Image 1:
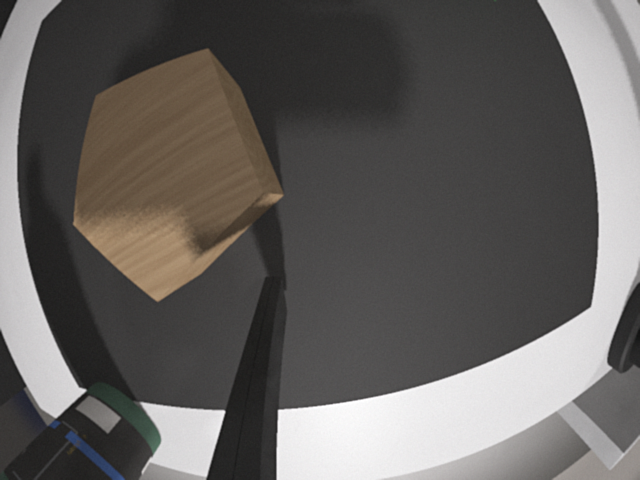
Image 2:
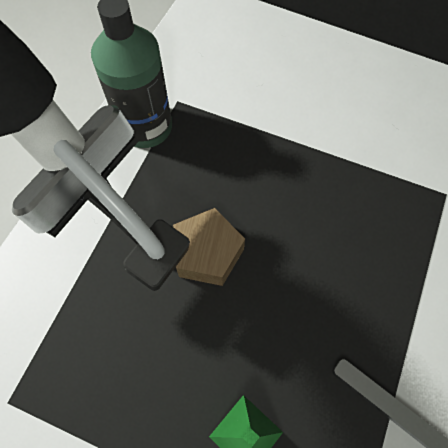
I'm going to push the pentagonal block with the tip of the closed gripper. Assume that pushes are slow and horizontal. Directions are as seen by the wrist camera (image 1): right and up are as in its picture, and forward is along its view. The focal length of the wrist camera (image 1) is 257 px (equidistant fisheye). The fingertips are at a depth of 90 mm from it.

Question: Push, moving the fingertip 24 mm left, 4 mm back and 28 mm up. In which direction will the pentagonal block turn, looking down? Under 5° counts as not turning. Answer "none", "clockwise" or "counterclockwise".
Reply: none
